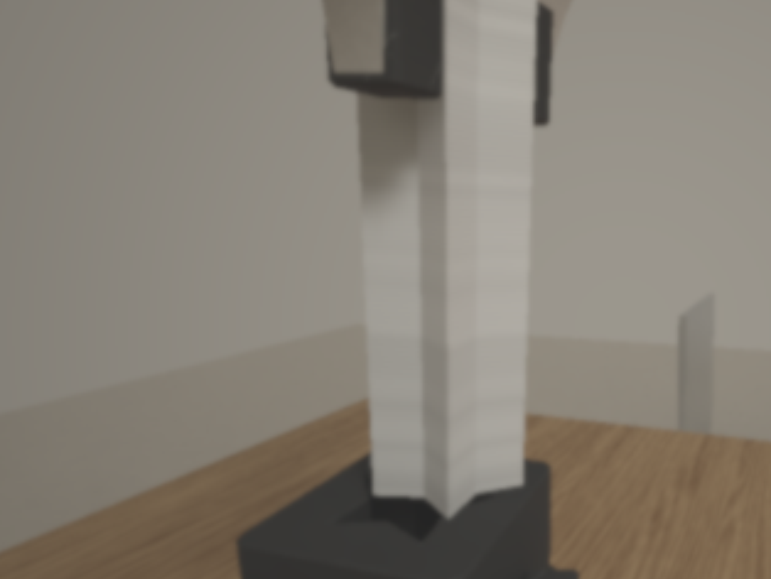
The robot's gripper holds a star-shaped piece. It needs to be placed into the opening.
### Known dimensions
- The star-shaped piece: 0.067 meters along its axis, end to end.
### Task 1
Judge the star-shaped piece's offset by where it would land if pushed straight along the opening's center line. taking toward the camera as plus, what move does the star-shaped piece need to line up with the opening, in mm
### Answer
+3 mm
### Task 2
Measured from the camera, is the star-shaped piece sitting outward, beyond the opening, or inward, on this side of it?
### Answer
Outward
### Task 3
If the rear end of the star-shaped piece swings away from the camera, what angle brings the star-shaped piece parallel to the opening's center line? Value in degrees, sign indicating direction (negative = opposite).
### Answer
2.5
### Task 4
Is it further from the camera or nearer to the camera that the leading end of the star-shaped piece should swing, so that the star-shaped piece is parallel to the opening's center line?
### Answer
Nearer
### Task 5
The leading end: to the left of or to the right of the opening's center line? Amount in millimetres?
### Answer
5 mm right
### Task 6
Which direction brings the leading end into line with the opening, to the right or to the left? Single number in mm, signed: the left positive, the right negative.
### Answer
5
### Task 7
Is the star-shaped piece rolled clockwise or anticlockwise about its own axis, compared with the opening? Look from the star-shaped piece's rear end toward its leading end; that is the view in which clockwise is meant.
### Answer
Clockwise
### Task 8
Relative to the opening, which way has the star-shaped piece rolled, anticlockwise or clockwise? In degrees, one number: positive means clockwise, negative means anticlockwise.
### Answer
8.5
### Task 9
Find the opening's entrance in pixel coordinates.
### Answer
[415, 495]
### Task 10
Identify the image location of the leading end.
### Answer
[451, 477]
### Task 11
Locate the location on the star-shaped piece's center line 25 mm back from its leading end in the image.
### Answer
[450, 300]
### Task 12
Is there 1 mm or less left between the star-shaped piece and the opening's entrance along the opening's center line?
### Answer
Yes
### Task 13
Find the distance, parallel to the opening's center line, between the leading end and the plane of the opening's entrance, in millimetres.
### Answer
1 mm
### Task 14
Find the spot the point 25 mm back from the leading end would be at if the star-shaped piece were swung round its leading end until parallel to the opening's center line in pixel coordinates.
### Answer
[446, 299]
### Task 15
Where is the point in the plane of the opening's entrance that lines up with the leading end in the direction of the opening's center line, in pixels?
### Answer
[451, 481]
